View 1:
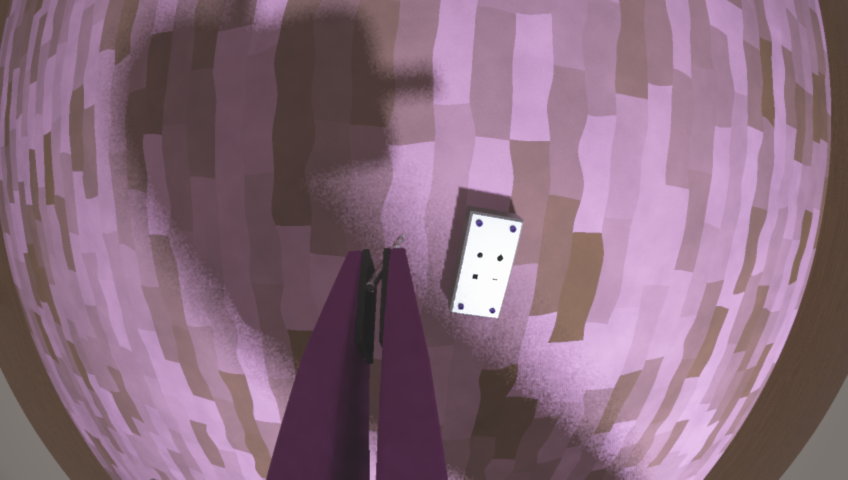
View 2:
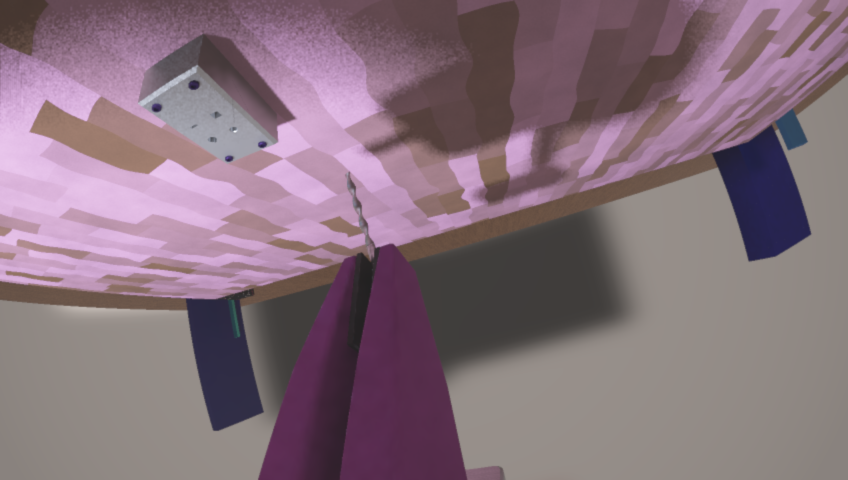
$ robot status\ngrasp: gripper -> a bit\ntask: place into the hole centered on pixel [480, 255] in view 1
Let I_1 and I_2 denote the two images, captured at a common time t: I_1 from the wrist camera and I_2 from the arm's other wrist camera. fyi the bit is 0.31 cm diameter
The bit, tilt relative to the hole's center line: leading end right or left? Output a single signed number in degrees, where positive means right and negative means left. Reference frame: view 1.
7
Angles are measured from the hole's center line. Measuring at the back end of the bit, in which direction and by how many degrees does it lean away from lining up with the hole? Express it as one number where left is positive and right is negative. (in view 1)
+7°
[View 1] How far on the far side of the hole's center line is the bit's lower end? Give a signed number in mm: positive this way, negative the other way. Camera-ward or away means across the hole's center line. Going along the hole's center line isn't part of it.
-26
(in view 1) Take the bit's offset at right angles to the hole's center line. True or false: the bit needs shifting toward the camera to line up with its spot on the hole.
False
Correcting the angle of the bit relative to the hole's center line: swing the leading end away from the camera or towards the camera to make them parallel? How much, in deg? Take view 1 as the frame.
0 degrees
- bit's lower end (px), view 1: (403,235)
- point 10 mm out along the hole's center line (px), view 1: (483,261)
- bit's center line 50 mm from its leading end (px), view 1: (371,284)
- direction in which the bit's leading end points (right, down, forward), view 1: [0.14, -0.29, 0.95]
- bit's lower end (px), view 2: (347,173)
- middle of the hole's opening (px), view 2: (233,129)
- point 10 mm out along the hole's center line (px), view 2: (233,150)
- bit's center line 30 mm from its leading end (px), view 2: (371,249)
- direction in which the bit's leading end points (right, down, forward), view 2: [-0.34, -0.90, 0.27]
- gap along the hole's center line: 30 mm
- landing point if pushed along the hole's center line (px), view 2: (336,109)
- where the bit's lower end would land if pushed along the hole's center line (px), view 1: (406,220)
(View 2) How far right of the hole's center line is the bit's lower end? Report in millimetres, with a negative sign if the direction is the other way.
43
